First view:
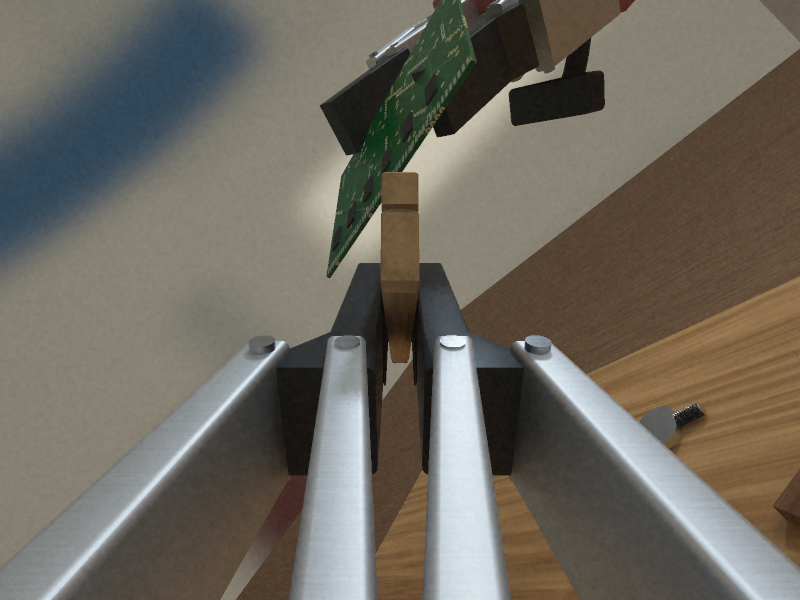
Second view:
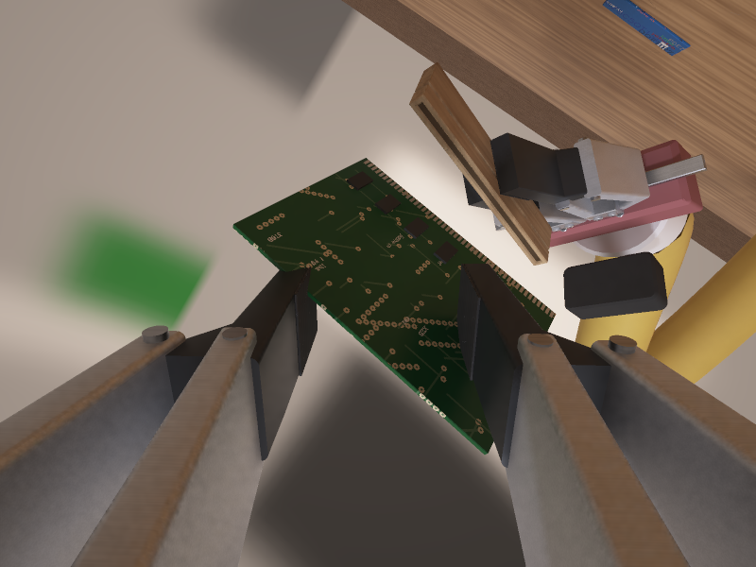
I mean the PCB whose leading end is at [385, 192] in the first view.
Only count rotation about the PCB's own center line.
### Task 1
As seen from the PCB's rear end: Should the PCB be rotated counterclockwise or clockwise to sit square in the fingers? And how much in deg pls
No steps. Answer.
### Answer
27° counterclockwise
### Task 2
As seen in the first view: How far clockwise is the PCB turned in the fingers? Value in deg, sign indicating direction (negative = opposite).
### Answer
-27
